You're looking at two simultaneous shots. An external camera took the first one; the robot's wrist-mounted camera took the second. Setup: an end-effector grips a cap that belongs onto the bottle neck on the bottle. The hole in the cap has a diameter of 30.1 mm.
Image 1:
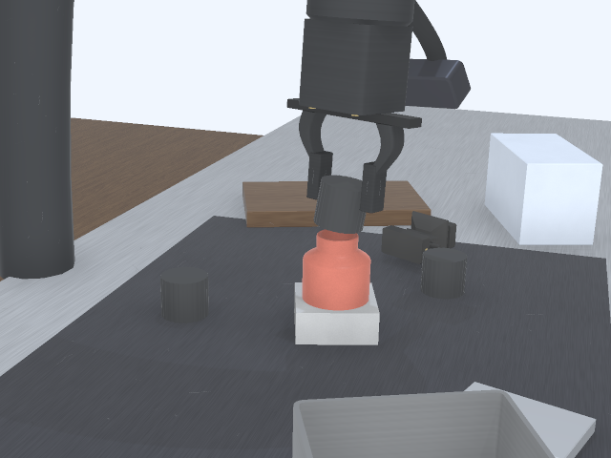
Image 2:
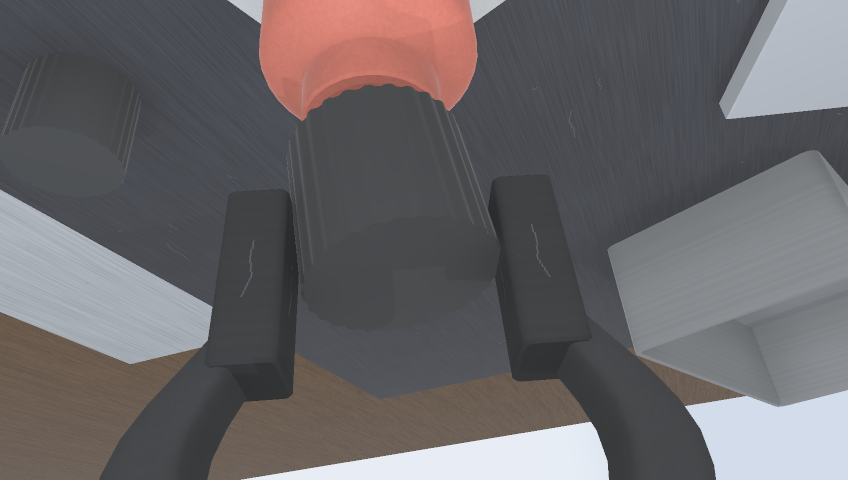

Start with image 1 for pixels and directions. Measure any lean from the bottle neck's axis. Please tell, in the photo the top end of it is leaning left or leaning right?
right
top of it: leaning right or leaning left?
right
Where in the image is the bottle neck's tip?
(337,234)
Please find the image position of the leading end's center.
(338,224)
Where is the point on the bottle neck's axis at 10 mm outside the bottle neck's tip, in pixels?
(338,220)
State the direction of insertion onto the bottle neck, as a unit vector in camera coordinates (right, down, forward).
[-0.02, 0.95, 0.31]
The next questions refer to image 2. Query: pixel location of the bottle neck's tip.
(373,126)
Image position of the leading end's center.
(375,153)
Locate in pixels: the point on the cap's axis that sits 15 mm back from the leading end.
(388,213)
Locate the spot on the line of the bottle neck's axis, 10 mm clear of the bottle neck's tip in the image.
(374,165)
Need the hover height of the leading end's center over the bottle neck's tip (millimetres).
7.1
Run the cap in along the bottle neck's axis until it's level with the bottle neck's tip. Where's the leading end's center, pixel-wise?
(374,126)
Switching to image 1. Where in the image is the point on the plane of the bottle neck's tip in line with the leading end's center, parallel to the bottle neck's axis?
(337,234)
